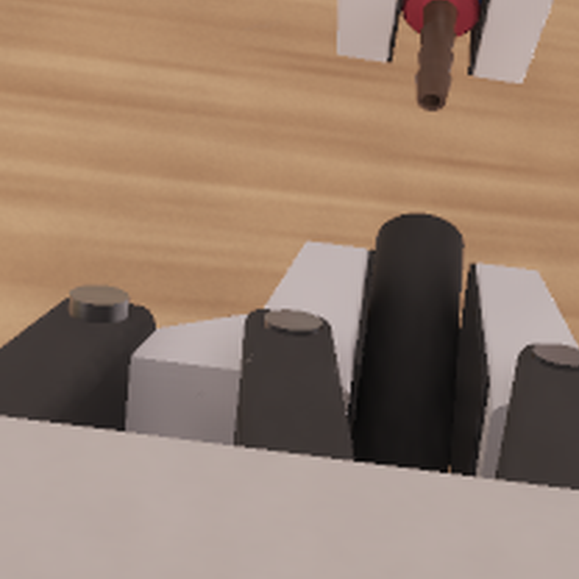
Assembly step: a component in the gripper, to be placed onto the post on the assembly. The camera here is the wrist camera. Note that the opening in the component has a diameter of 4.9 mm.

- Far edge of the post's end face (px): (430, 111)
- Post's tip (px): (431, 100)
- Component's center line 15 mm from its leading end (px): (410, 350)
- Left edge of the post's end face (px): (416, 99)
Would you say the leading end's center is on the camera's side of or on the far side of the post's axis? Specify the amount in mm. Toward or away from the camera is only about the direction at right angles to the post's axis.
1 mm to the far side
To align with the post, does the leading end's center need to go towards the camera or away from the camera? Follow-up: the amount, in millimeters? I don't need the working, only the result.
1 mm towards
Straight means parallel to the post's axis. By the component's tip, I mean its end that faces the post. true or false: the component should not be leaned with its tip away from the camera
true
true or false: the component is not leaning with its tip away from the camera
false
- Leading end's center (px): (420, 241)
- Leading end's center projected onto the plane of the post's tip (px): (433, 107)
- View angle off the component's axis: 47 degrees
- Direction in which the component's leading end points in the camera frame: [0.09, -0.73, 0.67]
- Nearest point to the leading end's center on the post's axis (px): (417, 235)
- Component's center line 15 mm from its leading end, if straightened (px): (409, 354)
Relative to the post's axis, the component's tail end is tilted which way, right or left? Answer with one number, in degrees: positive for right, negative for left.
0
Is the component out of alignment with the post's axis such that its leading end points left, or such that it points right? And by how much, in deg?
0 degrees
